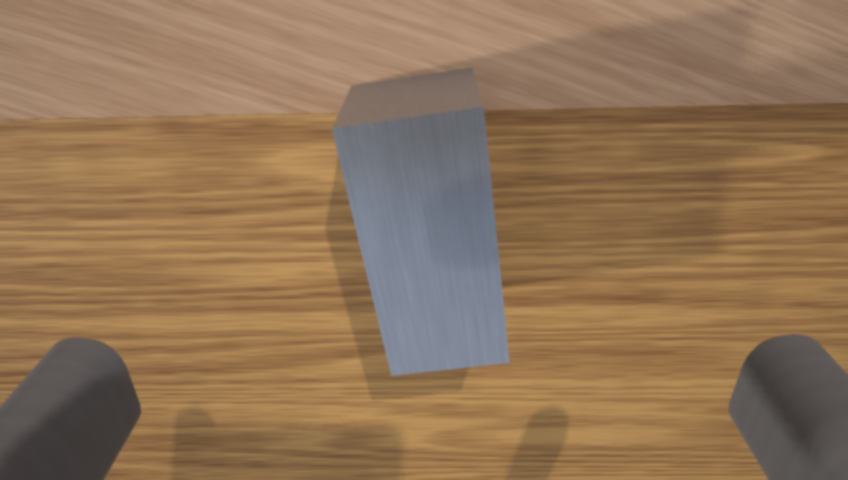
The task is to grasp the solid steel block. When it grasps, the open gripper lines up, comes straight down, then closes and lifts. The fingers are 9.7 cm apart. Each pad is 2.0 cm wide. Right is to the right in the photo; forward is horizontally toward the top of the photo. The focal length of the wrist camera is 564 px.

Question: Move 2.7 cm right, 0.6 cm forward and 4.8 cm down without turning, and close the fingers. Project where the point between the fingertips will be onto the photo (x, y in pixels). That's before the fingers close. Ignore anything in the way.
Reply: [546, 211]

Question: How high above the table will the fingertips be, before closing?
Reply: 1.2 cm

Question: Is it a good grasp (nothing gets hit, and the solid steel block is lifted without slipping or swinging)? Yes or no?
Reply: Yes
